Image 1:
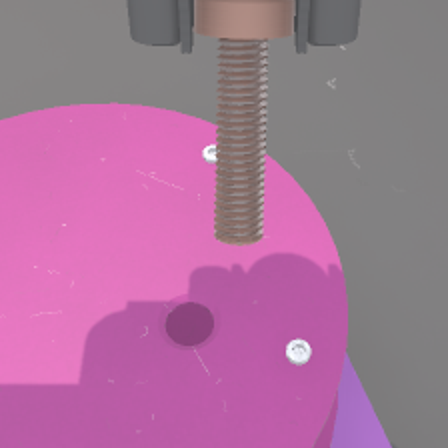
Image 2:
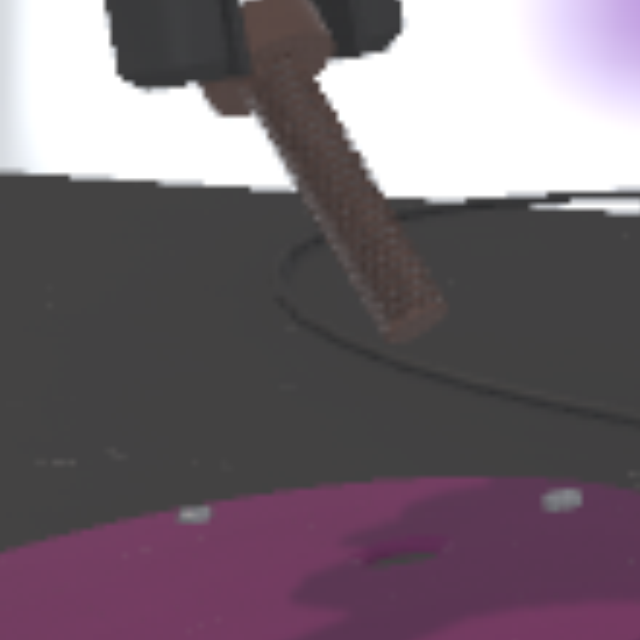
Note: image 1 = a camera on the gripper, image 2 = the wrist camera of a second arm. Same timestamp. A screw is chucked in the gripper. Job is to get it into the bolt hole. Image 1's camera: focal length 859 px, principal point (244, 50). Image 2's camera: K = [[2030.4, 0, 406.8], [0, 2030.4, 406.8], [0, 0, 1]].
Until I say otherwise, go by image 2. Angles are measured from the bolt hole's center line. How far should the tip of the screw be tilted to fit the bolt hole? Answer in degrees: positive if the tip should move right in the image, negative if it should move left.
-20°
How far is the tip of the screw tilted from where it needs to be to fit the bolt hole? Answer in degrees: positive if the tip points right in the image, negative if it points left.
+20°
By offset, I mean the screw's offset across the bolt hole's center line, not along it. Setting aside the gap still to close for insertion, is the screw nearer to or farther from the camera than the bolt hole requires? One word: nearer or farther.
farther
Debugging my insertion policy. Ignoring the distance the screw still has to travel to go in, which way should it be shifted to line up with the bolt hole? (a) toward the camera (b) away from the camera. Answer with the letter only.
a
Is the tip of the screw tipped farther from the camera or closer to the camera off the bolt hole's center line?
closer
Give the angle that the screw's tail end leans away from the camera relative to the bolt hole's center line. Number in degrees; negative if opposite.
+25
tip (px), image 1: (238, 236)
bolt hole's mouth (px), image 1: (189, 321)
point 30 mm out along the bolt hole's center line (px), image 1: (181, 210)
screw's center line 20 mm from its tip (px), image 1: (241, 112)
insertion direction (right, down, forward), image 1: [0.00, 0.76, 0.66]
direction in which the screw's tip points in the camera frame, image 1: [-0.03, 0.99, 0.16]
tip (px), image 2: (417, 325)
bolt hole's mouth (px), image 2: (402, 550)
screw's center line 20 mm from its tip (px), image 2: (326, 169)
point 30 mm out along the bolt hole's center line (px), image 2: (355, 263)
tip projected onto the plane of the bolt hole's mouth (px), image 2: (449, 526)
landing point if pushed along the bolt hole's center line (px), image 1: (238, 313)
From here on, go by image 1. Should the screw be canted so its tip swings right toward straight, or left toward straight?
Right
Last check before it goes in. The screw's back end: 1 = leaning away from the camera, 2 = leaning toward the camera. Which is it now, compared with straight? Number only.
1
